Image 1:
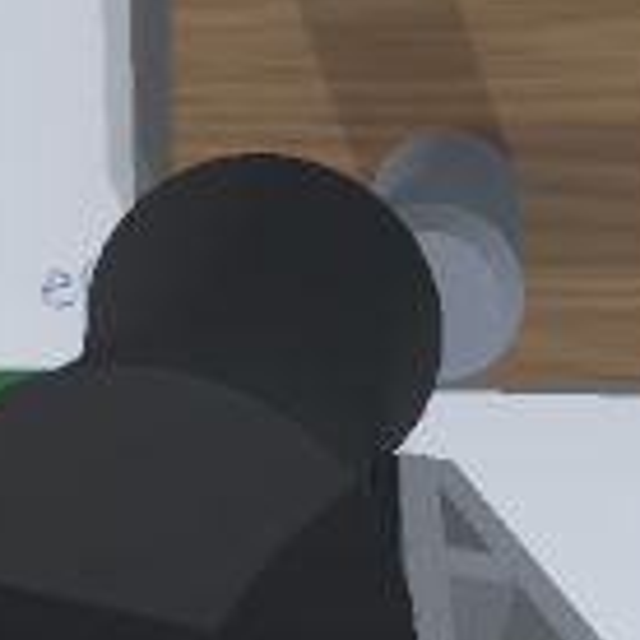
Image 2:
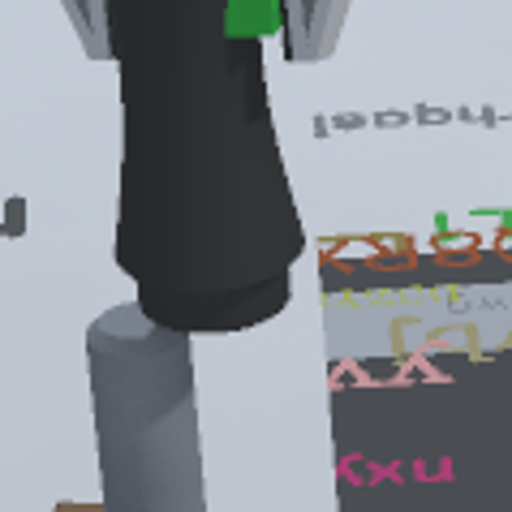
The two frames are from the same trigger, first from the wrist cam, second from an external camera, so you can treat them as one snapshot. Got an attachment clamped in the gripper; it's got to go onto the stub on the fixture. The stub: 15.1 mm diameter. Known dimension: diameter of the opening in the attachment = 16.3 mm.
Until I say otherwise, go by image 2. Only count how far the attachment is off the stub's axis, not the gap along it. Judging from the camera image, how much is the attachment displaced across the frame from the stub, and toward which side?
11.7 mm toward the right

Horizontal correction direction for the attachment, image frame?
left

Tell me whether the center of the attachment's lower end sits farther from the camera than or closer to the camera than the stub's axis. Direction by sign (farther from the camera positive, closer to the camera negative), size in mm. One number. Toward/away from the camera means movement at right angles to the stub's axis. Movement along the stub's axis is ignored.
-3.9

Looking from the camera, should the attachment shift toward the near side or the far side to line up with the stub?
Far side

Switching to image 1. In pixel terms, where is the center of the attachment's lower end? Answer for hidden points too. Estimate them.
(273, 304)

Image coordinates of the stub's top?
(430, 299)

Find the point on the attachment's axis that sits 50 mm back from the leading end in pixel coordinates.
(178, 526)

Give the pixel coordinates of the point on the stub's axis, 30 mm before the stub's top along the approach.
(412, 408)

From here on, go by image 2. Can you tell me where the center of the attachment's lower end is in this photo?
(215, 298)

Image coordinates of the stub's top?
(135, 319)

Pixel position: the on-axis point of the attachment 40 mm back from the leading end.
(188, 36)

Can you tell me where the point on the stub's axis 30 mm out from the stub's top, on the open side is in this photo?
(116, 127)

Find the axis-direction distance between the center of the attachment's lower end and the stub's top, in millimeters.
4.4 mm

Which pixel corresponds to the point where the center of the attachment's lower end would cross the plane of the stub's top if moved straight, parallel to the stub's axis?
(217, 326)

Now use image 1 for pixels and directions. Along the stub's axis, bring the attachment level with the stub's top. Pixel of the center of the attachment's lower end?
(280, 291)

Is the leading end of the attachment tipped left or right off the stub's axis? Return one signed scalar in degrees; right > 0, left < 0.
-1
